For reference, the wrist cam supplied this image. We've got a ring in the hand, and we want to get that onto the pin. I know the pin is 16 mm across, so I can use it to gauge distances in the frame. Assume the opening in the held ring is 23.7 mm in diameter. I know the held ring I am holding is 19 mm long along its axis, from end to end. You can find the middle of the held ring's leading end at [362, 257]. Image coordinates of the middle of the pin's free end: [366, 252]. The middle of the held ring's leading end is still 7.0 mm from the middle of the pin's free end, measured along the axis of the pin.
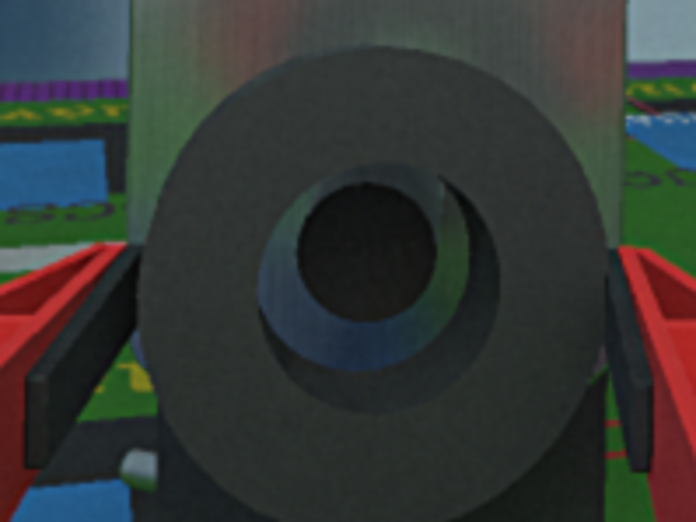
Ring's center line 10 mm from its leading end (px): [371, 272]
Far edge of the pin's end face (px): [348, 320]
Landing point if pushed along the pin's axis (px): [367, 239]

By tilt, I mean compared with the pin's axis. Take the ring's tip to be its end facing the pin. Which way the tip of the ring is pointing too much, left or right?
It points too much to the left.

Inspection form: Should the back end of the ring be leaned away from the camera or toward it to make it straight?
The back end should be leaned 11° away from the camera.

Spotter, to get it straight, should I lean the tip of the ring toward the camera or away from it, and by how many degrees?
Toward the camera, 11°

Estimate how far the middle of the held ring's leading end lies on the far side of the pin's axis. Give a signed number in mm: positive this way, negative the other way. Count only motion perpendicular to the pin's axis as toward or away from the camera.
-1.5

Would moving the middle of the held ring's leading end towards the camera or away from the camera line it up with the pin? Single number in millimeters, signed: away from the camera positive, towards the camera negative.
1.5
